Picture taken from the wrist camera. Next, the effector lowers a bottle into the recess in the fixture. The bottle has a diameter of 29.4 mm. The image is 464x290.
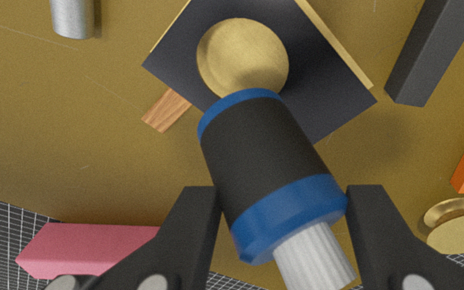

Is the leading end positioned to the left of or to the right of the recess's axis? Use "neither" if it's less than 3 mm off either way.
Right

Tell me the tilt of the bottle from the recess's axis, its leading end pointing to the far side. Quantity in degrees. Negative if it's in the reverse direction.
-9

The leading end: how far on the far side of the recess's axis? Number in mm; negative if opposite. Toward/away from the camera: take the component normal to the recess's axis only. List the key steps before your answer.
Leading end at (240, 118), recess at (242, 67)
Gap along the axis ≈ 18.2 mm
Pushed straight in, it lands at (246, 92)
Its miss has a component of 23.0 px to the far side
Scale that way ≈ 2.4 px/mm
Offset = 23.0 / 2.4 = 9.6 mm
Answer: 9.6

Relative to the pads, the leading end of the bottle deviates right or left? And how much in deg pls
Left, 26°

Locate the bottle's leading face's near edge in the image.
(252, 88)

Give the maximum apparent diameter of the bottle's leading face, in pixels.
78 px

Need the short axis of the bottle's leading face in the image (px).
48 px
